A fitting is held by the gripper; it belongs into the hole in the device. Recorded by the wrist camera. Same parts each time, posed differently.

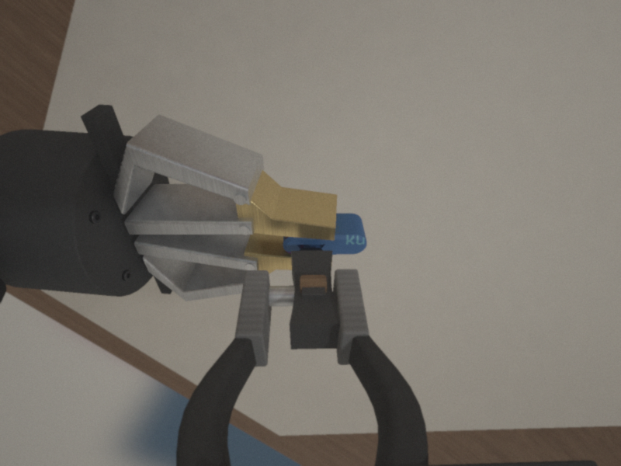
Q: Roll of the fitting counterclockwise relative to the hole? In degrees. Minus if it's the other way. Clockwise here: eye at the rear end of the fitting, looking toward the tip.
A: 0

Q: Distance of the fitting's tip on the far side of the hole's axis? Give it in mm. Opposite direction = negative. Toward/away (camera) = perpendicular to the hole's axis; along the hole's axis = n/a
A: 0.0
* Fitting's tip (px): (310, 248)
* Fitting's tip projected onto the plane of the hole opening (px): (310, 246)

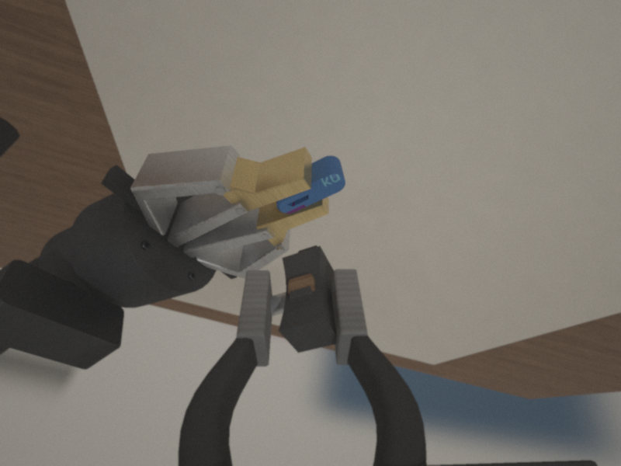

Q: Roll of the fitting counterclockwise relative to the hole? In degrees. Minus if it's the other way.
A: -6

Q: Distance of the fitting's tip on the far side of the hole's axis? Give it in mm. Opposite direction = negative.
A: 0.3
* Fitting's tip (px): (308, 248)
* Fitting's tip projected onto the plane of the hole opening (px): (303, 201)

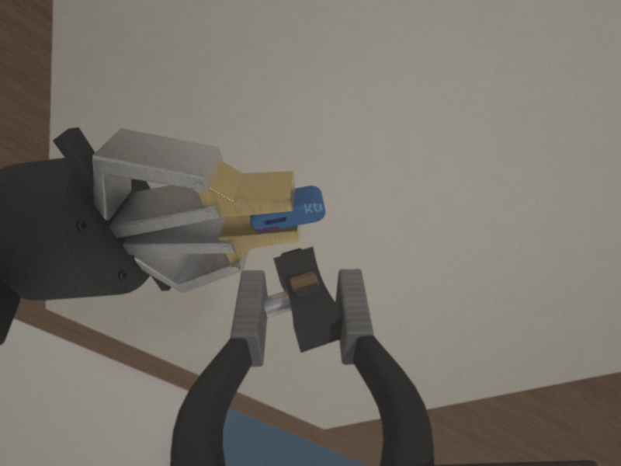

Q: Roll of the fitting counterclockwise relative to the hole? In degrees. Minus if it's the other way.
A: -2
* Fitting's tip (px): (291, 251)
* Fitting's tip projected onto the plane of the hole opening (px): (288, 220)

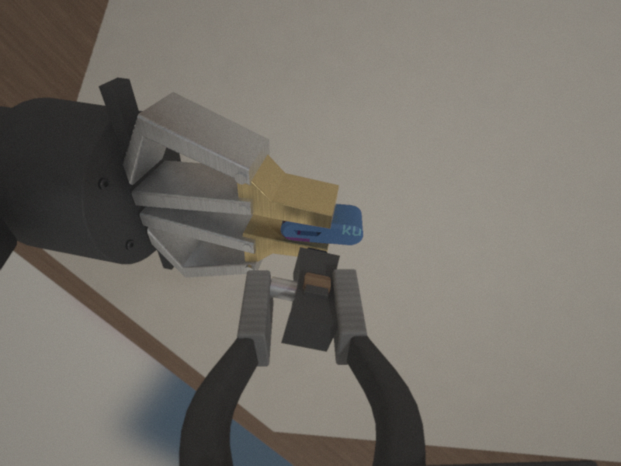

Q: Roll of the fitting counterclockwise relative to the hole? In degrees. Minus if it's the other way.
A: -9

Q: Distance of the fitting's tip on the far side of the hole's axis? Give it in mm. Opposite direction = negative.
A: 3.4
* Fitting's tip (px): (317, 250)
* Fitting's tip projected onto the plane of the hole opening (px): (318, 240)

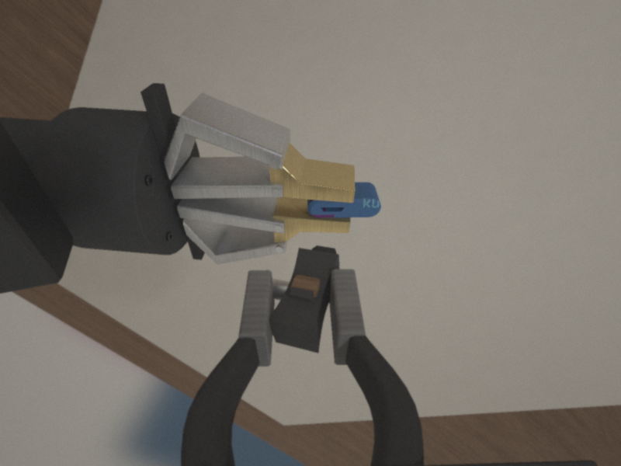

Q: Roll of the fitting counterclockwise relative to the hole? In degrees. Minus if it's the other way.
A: 6

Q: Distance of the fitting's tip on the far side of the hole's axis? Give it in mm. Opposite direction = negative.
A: -2.7
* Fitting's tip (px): (325, 247)
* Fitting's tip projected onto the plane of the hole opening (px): (322, 206)

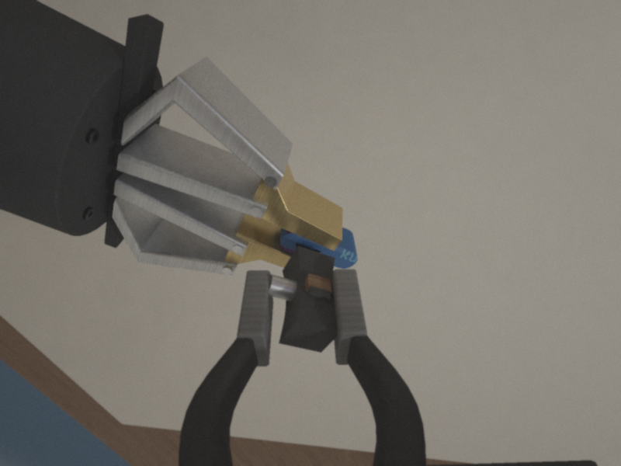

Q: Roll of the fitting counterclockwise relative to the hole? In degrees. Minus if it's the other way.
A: 0

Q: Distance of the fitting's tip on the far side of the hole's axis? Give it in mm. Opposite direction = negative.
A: -0.2
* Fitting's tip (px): (307, 248)
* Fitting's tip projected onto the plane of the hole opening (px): (307, 248)

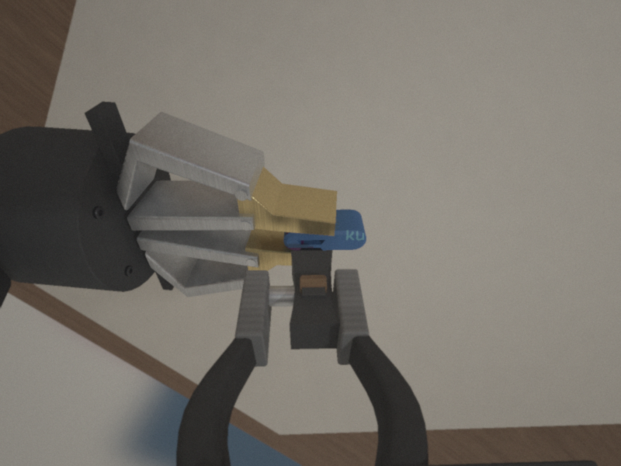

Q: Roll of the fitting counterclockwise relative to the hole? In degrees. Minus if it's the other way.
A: 0

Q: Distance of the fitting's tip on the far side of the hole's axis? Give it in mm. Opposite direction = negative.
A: 0.1
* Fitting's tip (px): (310, 248)
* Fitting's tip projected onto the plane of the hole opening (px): (310, 242)
